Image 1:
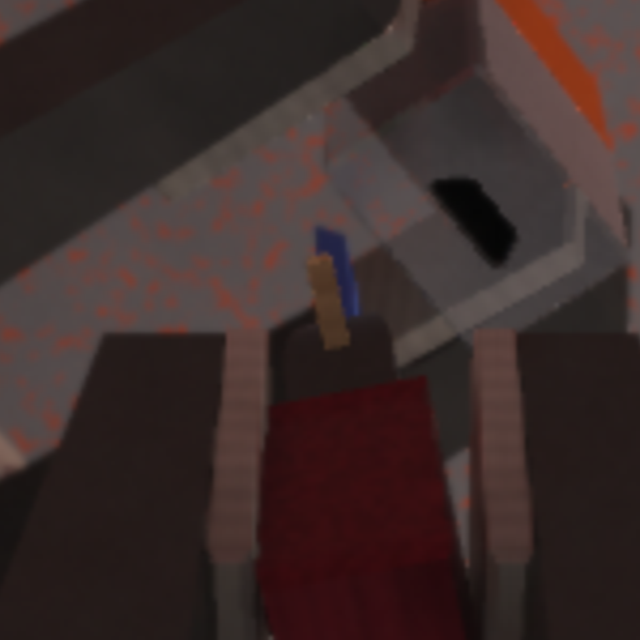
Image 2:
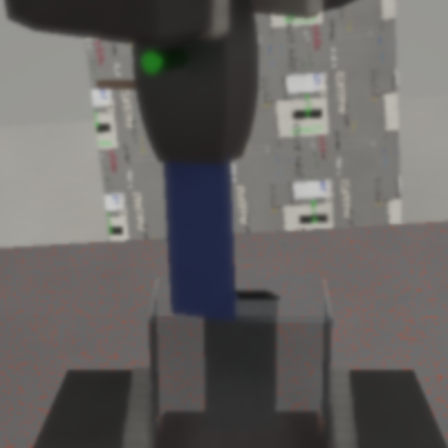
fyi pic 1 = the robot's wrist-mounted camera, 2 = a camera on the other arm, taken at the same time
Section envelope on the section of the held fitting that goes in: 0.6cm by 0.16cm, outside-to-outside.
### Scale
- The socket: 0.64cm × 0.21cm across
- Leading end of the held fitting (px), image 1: (338, 268)
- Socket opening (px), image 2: (240, 294)
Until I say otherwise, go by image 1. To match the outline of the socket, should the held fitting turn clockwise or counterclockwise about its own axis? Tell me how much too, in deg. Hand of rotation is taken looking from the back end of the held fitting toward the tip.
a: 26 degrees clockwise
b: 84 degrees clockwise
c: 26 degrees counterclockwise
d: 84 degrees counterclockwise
c
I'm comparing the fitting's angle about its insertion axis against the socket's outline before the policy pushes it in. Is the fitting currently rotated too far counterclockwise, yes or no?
No.
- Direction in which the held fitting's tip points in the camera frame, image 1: [-0.04, -0.48, 0.88]
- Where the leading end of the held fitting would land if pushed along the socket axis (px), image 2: (207, 328)
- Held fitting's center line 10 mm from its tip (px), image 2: (202, 192)
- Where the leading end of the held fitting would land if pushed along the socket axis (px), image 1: (338, 258)
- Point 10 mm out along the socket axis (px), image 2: (240, 182)
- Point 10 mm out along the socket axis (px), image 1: (484, 303)
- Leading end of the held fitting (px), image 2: (207, 314)
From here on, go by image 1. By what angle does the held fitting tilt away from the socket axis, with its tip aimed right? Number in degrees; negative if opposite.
-3
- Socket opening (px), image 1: (478, 218)
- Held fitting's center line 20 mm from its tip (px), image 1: (354, 428)
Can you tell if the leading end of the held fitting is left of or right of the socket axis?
Left
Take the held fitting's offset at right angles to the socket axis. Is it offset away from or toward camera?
Away
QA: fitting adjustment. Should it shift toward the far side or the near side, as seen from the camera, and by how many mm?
Near side, 2.4 mm
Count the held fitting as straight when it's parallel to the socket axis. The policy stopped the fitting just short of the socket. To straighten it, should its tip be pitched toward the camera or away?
Its tip should be pitched toward the camera.
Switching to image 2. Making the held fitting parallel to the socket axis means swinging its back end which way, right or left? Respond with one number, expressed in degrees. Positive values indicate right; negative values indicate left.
2
